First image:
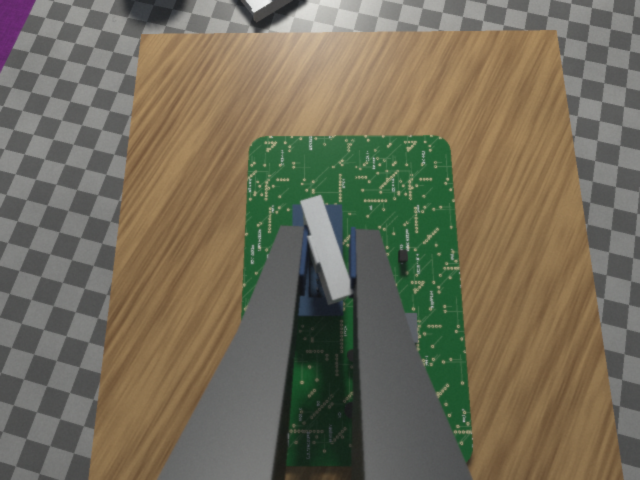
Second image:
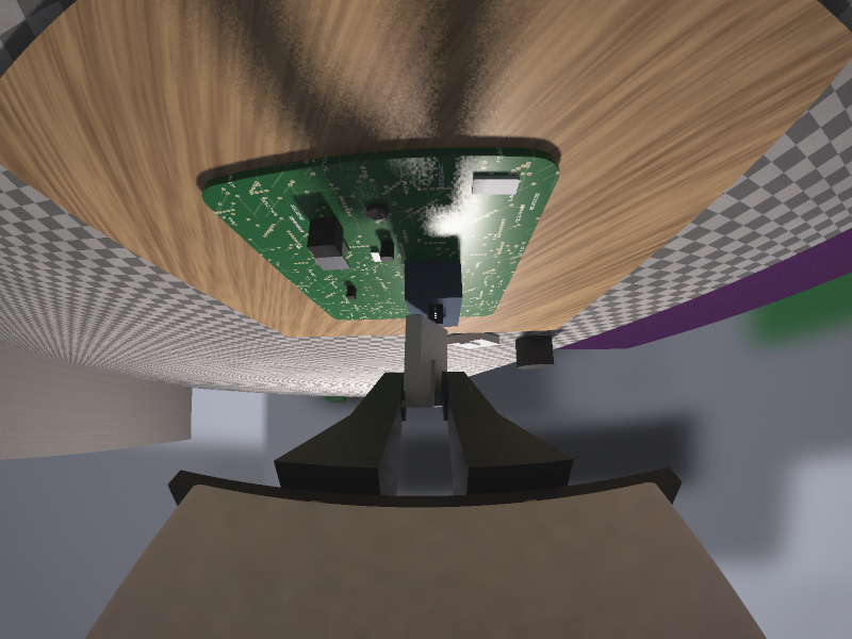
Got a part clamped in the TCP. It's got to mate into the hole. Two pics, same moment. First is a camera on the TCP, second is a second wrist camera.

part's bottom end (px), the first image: (323, 264)
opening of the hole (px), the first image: (317, 258)
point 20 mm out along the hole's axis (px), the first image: (315, 247)
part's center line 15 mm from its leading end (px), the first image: (324, 255)
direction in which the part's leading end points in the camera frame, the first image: [-0.03, 0.24, 0.97]
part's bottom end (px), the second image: (428, 322)
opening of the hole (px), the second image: (435, 314)
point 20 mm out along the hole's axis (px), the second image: (436, 370)
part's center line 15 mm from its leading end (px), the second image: (427, 365)
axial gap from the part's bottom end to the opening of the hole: 3.6 mm
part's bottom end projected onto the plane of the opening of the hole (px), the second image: (428, 313)
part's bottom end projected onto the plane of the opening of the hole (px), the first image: (323, 265)

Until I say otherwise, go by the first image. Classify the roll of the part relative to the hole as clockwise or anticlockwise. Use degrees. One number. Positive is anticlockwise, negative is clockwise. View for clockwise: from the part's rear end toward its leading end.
+18

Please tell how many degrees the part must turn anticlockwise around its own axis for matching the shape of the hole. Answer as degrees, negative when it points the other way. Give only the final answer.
-18

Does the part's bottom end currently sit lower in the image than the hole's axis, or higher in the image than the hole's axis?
lower

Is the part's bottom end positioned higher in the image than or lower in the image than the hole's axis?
lower

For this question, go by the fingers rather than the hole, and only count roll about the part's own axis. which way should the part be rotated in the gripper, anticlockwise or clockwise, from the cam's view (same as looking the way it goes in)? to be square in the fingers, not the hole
clockwise

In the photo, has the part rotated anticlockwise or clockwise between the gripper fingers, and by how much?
It has rotated 21° anticlockwise between the fingers.

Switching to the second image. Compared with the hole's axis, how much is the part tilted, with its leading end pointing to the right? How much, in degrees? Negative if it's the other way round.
+2

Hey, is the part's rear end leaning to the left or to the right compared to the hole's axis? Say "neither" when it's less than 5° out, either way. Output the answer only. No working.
neither
